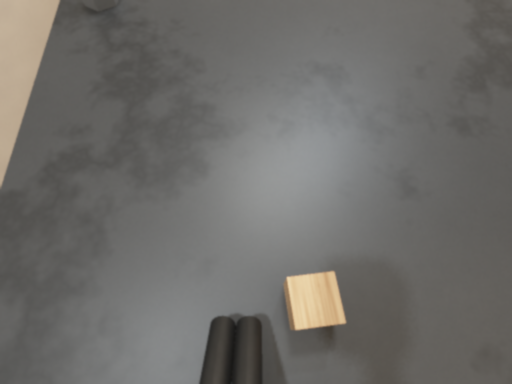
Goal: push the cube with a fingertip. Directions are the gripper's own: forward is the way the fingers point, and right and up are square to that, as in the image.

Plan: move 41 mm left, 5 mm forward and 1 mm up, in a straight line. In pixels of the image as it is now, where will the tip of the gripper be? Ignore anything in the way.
(145, 312)

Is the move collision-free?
Yes.
